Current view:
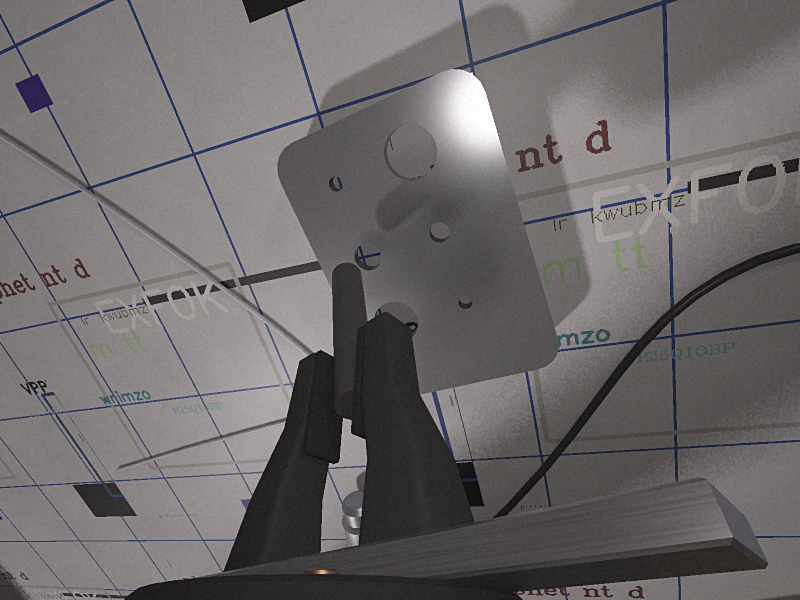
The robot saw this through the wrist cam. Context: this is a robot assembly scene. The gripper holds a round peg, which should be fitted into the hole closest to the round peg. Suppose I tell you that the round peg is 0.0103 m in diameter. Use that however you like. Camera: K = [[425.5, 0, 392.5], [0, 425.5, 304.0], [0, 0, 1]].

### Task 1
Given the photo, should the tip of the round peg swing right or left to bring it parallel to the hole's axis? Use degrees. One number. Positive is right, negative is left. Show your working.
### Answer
Tip at (346, 275)
50 mm back along its center line: (354, 375)
If it were straight, that would be at (287, 349)
The difference has a component of 60.8 px right
At about 3.85 px/mm, that's 60.8 / 3.85 = 15.8 mm
Its rear end leans asin(15.8 / 50) = 18° that way, so its tip points left
Answer: 18

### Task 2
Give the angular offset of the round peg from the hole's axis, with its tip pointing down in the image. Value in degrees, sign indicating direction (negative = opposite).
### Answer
-9

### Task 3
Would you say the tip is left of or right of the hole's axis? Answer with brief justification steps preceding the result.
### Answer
Tip at (346, 275), hole at (367, 257)
Gap along the axis ≈ 18.7 mm
Pushed straight in, it lands at (360, 258)
Its miss has a component of 7.1 px left
Scale that way ≈ 2.51 px/mm
Offset = 7.1 / 2.51 = 2.8 mm
Answer: Left

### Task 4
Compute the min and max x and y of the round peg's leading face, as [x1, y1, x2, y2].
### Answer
[331, 262, 361, 288]

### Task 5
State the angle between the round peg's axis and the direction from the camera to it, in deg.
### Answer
30

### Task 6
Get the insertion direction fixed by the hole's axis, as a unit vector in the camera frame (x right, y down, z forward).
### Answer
[0.19, -0.42, 0.89]

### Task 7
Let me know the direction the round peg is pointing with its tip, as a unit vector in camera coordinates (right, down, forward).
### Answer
[-0.13, -0.56, 0.82]

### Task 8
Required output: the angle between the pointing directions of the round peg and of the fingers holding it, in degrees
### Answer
17
